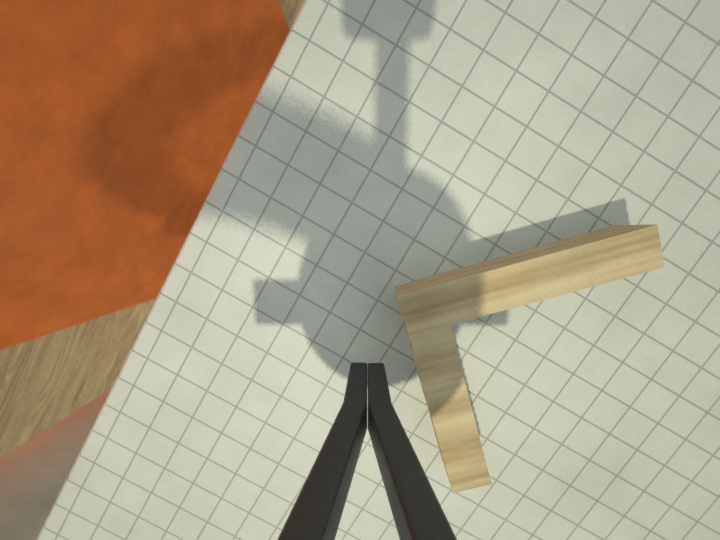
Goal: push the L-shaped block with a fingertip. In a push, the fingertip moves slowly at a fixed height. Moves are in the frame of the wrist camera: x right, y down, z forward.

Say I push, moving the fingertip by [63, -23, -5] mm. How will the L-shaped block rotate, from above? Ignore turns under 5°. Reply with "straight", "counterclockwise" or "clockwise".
straight
